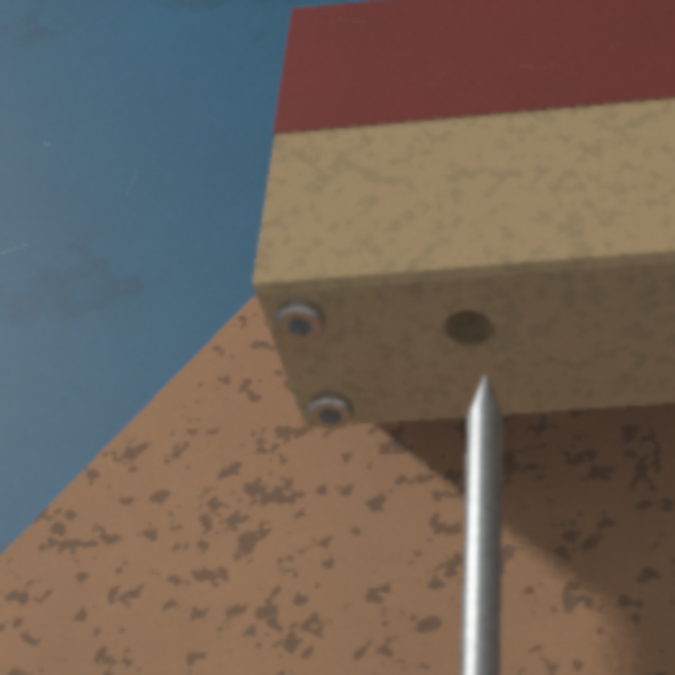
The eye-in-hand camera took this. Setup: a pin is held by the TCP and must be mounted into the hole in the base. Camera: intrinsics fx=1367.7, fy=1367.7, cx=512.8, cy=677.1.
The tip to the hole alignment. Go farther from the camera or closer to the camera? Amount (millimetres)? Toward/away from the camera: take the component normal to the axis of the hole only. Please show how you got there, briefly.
Tip at (486, 377), hole at (468, 330)
Gap along the axis ≈ 15.7 mm
Pushed straight in, it lands at (488, 290)
Its miss has a component of 40.4 px closer to the camera
Scale that way ≈ 5.37 px/mm
Offset = 40.4 / 5.37 = 7.5 mm
Answer: 7.5 mm farther

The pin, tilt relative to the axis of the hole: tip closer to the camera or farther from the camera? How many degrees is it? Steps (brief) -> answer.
Tip at (486, 377)
30 mm back along its center line: (482, 566)
If it were straight, that would be at (480, 568)
The difference has a component of 1.8 px closer to the camera
At about 4.88 px/mm, that's 1.8 / 4.88 = 0.4 mm
Its rear end leans asin(0.4 / 30) = 1° that way, so its tip points farther from the camera
Answer: 1° farther

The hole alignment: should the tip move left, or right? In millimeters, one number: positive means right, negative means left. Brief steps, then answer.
Tip at (486, 377), hole at (468, 330)
Gap along the axis ≈ 15.7 mm
Pushed straight in, it lands at (488, 290)
Its miss has a component of 18.5 px right
Scale that way ≈ 7.28 px/mm
Offset = 18.5 / 7.28 = 2.5 mm
Answer: -2.5
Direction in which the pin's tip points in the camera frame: [0.00, -0.86, 0.52]
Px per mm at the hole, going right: 7.2
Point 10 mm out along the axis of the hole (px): (466, 384)
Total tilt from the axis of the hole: 1°
